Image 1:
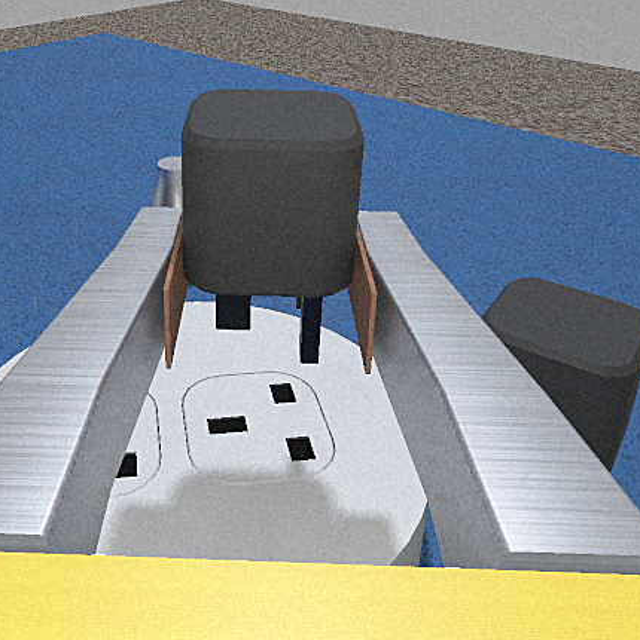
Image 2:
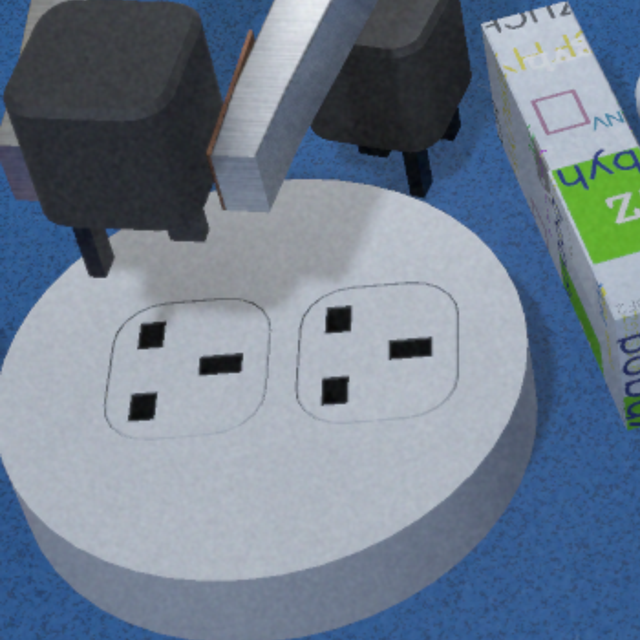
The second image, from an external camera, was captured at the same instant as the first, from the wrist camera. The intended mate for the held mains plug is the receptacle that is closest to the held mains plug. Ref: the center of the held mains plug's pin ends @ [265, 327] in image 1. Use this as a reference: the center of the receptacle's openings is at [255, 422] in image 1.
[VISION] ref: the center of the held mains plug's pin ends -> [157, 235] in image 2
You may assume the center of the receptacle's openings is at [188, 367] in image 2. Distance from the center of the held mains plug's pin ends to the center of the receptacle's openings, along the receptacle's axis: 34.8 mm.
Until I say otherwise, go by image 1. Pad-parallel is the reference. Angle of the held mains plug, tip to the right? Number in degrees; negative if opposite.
0
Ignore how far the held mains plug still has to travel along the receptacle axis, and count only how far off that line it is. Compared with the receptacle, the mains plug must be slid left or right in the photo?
Left
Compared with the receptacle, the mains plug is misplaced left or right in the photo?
Right
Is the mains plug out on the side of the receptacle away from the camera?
No
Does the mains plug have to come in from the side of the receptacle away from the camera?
No
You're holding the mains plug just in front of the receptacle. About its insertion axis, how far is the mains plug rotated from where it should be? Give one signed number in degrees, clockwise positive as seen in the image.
+11°
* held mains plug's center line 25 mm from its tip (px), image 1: [268, 232]
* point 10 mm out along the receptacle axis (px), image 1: [256, 391]
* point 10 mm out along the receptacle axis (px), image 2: [179, 337]
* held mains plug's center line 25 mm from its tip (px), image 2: [132, 152]
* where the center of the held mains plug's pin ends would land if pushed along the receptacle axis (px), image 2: [190, 341]
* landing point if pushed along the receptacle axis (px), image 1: [261, 443]
